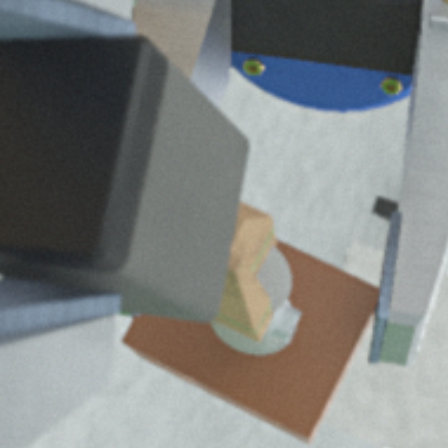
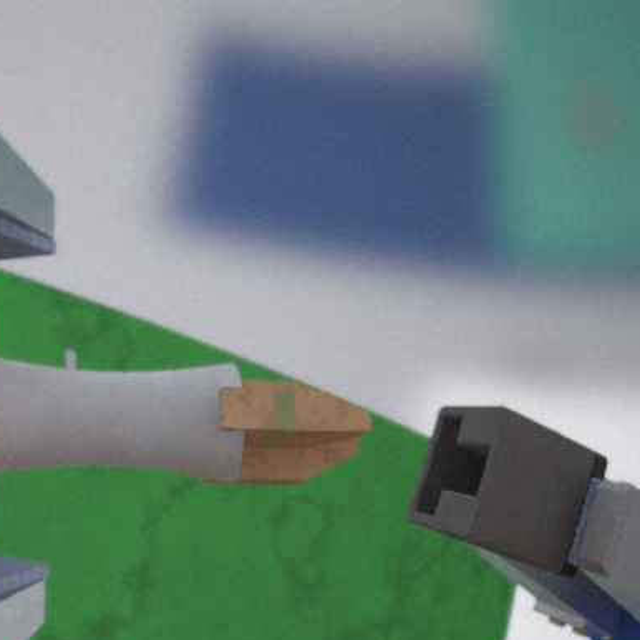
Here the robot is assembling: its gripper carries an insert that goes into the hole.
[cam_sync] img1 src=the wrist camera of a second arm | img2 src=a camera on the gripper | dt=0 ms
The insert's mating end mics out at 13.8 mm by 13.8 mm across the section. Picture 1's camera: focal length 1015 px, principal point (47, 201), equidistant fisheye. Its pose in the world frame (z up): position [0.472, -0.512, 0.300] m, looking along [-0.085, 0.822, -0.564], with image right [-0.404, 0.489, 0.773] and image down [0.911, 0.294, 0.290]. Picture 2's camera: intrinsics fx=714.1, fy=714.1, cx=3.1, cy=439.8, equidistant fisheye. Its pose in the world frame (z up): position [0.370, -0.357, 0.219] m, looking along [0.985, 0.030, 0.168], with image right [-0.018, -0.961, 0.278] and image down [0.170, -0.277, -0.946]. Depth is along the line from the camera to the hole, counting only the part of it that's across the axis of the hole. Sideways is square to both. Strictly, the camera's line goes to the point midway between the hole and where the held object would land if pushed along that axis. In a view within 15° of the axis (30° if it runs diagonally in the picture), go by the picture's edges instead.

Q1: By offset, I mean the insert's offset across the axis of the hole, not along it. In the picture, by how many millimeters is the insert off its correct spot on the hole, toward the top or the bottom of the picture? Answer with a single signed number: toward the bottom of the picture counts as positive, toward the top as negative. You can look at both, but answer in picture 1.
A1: -3.2 mm

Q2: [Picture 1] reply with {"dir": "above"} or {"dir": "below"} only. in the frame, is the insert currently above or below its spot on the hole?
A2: {"dir": "above"}

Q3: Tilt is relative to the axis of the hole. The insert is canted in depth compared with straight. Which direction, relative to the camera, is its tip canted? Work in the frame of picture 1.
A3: Toward the camera

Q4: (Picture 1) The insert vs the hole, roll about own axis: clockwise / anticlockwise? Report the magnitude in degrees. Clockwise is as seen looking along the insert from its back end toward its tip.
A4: anticlockwise, 16°

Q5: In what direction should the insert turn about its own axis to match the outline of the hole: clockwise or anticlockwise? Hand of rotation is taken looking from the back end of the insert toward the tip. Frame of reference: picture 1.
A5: clockwise
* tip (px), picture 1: (224, 238)
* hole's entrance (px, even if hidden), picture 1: (150, 220)
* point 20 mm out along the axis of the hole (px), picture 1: (221, 268)
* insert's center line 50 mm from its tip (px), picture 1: (251, 314)
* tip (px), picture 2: (361, 427)
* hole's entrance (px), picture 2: (453, 466)
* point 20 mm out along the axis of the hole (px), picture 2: (346, 424)
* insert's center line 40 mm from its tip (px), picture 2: (73, 417)
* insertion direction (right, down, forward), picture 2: [0.95, 0.31, -0.04]
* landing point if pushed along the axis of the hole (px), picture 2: (466, 469)
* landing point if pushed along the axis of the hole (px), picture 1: (156, 188)

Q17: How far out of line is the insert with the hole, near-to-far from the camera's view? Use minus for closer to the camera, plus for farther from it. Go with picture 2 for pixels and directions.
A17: -3.5 mm

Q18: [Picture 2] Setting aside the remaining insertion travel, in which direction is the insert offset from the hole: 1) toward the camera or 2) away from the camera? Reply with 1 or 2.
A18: 1
